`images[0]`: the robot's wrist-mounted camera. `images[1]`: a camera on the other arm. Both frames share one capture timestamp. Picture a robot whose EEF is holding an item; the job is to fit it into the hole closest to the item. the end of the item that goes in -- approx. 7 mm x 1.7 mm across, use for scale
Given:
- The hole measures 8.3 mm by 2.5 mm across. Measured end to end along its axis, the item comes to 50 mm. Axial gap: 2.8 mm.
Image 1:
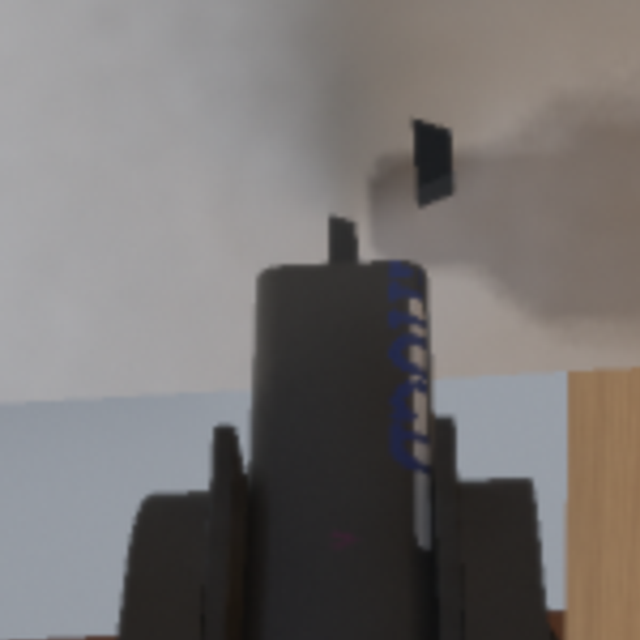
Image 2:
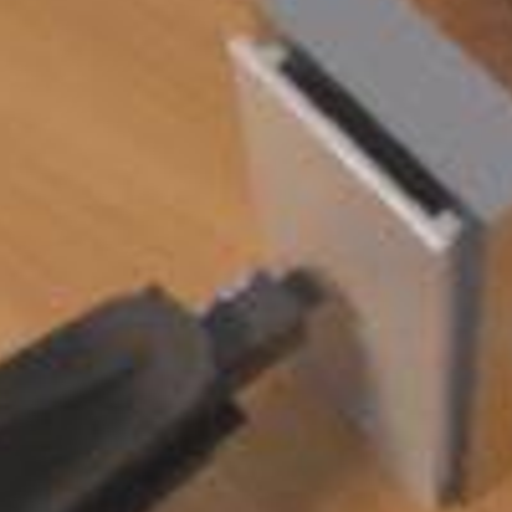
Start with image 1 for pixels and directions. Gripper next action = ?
Move the item 6 mm right and 5 mm towards the camera. Then guide it straight in.
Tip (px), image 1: [346, 247]
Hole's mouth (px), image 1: [433, 163]
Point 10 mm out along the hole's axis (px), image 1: [441, 279]
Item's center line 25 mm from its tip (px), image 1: [346, 581]
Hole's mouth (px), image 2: [351, 309]
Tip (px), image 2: [316, 282]
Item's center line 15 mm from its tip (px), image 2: [236, 339]
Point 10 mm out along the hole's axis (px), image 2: [301, 348]
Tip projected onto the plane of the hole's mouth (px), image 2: [330, 271]
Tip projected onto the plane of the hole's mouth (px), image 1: [345, 216]

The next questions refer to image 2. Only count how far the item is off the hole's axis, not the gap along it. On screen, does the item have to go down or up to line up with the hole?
Down

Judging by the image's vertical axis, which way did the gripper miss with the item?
Up
